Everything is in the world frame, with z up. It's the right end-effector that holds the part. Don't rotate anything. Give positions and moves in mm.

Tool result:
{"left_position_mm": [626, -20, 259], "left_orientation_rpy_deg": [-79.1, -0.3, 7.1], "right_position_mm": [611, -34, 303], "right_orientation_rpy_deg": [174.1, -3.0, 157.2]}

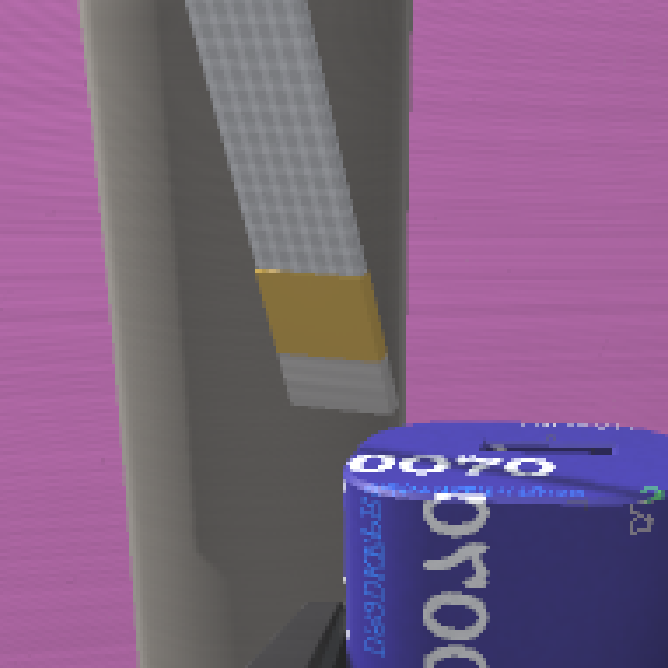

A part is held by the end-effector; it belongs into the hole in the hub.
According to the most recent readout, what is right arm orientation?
[174.1, -3.0, 157.2]
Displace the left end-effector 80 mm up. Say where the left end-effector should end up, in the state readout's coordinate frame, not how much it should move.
[626, -20, 339]
